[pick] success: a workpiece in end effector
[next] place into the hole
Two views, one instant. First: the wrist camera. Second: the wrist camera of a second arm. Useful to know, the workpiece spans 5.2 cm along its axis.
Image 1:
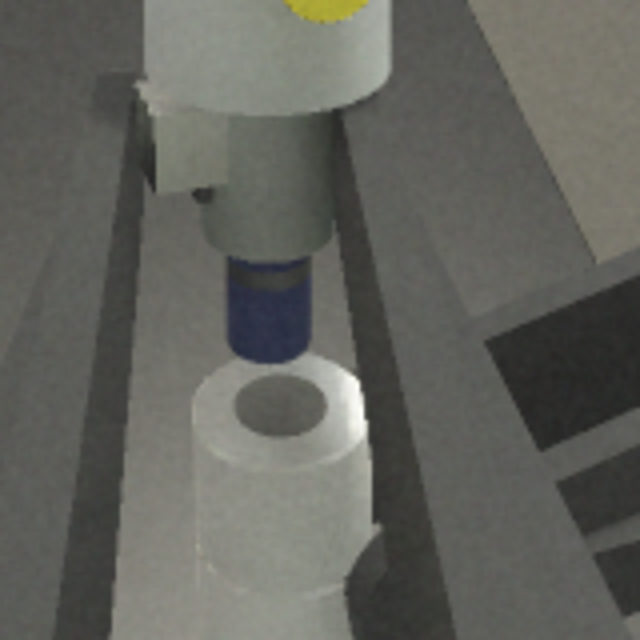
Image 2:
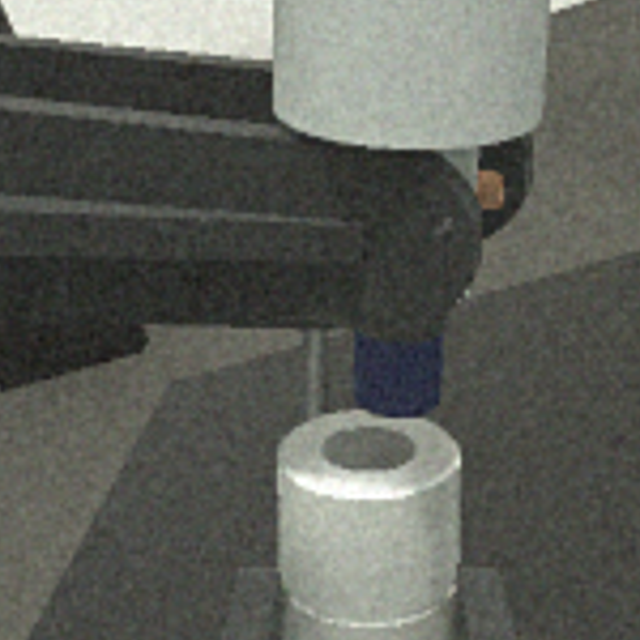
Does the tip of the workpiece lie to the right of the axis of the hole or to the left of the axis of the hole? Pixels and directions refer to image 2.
Right
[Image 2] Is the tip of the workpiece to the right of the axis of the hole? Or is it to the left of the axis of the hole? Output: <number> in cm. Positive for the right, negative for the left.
+0.24
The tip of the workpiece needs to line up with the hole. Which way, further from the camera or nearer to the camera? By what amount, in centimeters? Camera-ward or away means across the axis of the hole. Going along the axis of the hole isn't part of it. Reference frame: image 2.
Nearer, 0.01 cm
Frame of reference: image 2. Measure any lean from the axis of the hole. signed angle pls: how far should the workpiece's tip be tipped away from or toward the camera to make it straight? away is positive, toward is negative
-2°
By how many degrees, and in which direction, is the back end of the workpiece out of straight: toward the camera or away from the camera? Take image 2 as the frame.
2°, toward the camera
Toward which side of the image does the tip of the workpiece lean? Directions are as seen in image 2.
Left
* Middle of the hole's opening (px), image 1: (280, 404)
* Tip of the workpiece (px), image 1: (268, 340)
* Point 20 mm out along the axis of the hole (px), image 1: (273, 190)
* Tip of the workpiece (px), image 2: (396, 398)
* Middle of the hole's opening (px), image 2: (368, 448)
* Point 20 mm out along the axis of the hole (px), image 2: (368, 225)
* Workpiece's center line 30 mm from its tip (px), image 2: (409, 48)
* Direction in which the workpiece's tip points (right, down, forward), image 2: [-0.03, 0.94, 0.34]
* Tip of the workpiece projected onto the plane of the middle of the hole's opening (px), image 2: (396, 448)
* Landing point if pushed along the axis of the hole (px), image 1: (270, 388)
